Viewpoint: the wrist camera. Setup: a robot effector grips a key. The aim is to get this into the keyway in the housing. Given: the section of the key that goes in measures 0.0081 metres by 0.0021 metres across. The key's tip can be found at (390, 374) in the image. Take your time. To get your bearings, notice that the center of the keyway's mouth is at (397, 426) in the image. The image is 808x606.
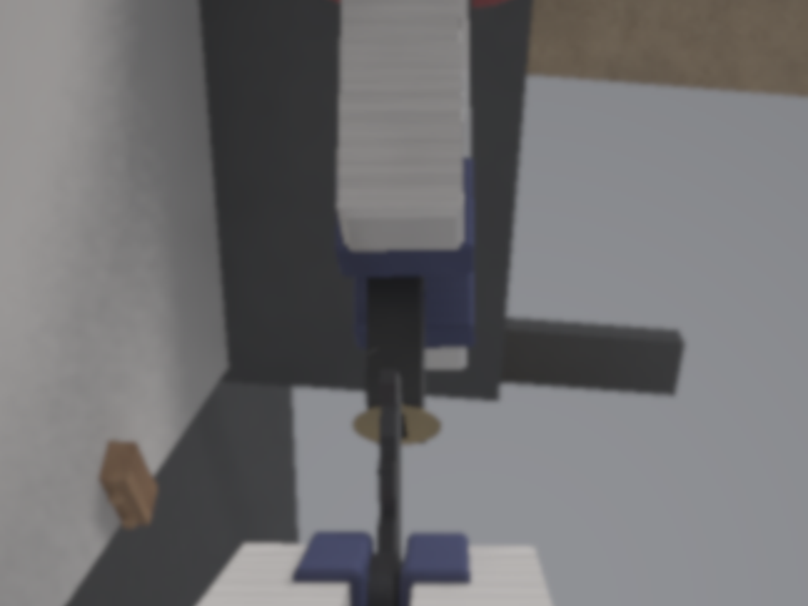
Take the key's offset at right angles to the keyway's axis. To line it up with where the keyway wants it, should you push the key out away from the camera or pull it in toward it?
Push out
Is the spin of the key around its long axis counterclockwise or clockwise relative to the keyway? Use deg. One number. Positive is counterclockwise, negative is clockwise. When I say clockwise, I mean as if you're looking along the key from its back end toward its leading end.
+2
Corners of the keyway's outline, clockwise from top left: (385, 413), (404, 413), (408, 438), (390, 438)
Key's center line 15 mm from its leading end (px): (389, 484)
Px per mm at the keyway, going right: 6.4
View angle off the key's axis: 62°
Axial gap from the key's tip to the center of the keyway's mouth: 6.4 mm
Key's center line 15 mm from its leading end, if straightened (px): (389, 484)
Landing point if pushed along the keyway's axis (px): (390, 329)
